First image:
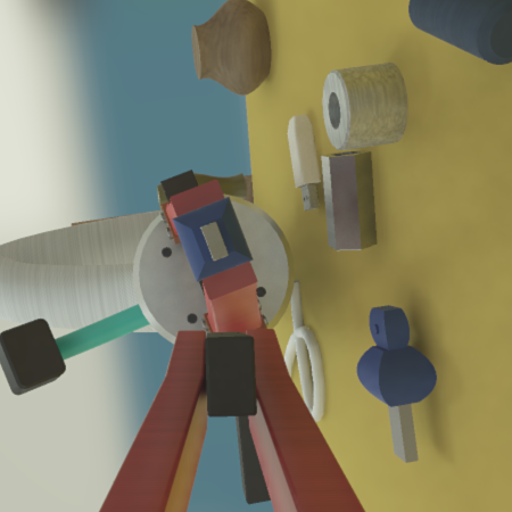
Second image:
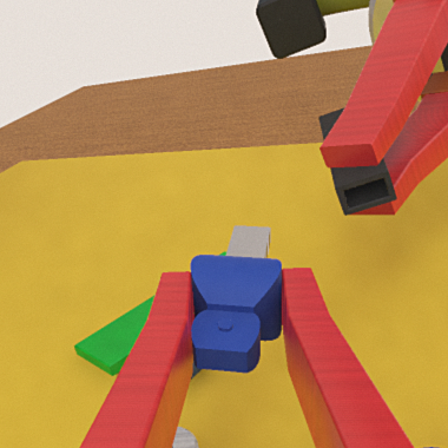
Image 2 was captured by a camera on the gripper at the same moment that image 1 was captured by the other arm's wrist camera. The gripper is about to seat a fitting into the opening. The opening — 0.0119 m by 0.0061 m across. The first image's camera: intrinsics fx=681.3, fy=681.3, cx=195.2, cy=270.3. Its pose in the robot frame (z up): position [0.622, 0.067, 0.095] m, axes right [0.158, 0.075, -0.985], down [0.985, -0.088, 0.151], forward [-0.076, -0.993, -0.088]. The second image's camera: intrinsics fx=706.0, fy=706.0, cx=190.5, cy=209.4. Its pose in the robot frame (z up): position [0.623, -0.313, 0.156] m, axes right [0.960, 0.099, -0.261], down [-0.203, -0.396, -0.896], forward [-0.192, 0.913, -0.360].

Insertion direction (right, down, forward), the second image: [0.07, -0.48, 0.87]
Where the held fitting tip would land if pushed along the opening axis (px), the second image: (252,225)
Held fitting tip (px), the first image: (214,241)
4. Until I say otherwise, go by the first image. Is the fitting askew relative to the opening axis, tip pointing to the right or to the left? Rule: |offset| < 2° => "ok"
ok
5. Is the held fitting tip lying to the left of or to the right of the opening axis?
Left
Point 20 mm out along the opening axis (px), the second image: (377,229)
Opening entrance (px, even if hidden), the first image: (224,360)
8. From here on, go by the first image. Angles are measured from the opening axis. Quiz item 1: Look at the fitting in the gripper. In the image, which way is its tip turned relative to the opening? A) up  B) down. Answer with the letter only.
B
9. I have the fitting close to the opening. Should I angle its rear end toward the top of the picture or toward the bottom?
Bottom
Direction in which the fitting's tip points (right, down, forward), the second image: [0.20, -0.51, 0.84]
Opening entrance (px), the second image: (366,193)
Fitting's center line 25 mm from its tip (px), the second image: (240,284)
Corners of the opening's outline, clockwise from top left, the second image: (342,191), (383,178), (389,196), (348,209)
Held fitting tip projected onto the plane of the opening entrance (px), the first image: (214,239)
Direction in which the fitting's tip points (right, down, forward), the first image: [0.00, 0.07, -1.00]
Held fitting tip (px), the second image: (252,232)
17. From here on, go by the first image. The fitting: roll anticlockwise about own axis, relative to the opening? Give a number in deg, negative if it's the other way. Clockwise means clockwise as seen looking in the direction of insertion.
-19
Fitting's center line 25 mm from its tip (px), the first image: (213,239)
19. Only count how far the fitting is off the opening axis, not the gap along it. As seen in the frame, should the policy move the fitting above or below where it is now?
Below
